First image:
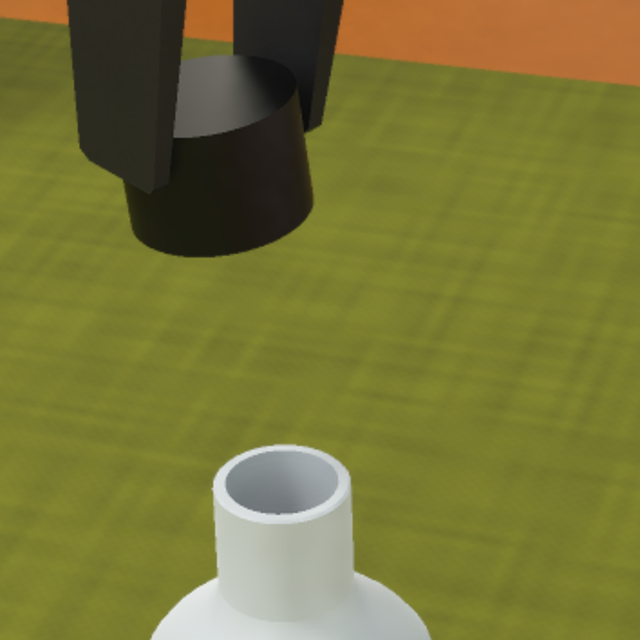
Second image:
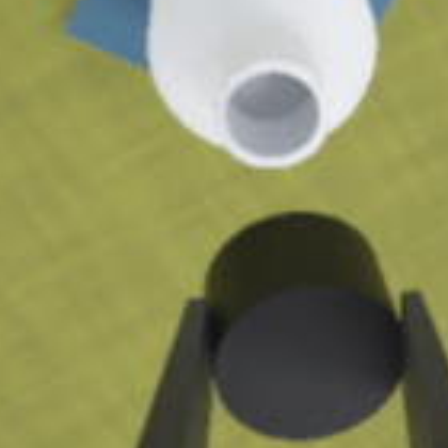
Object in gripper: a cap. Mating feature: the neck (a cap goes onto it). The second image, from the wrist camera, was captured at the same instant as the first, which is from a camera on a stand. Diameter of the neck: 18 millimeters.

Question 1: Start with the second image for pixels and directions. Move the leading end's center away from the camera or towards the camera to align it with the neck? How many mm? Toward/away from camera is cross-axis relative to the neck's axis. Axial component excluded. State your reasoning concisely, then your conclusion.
The second image: leading end at [292, 285], neck at [272, 115]
The first image: leading end at [222, 213], neck at [281, 481]
Let g be the gap along the axis, d the offset away from the second image's camera, and s the offset to the right in the second image
s ≈ -0.4 mm
In the second image it looks 22.3 mm out along the axis: 0.4 g + 0.92 d = 22.3
In the first image it looks 33.5 mm out along the axis: 0.83 g + 0.37 d - 0.41 s = 33.5
Solving: g = 36.4 mm, d = 8.4 mm
So: towards, 8.4 mm
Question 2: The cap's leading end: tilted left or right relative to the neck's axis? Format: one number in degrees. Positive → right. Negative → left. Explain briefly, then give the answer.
Leading end at [292, 285]
10 mm back along its center line: [303, 332]
If it were straight, that would be at [298, 328]
The difference has a component of 4.9 px right
At about 8.17 px/mm, that's 4.9 / 8.17 = 0.6 mm
Its rear end leans asin(0.6 / 10) = 3° that way, so its leading end points left
So: -3
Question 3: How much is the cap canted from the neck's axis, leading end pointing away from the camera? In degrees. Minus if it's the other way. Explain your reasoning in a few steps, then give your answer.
Leading end at [292, 285]
10 mm back along its center line: [303, 332]
If it were straight, that would be at [298, 328]
The difference has a component of 5.4 px away from the camera
At about 6.86 px/mm, that's 5.4 / 6.86 = 0.8 mm
Its rear end leans asin(0.8 / 10) = 5° that way, so its leading end points towards the camera
So: -5
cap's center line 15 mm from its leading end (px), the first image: [205, 105]
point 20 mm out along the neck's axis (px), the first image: [275, 348]
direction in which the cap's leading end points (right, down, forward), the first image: [0.15, 0.90, 0.41]
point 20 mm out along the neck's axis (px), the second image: [280, 173]
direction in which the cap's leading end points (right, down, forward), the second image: [-0.20, -0.47, 0.86]
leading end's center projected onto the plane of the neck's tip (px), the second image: [276, 163]
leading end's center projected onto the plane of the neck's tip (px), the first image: [236, 458]
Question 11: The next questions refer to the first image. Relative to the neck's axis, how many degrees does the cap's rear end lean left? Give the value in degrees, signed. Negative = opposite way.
6
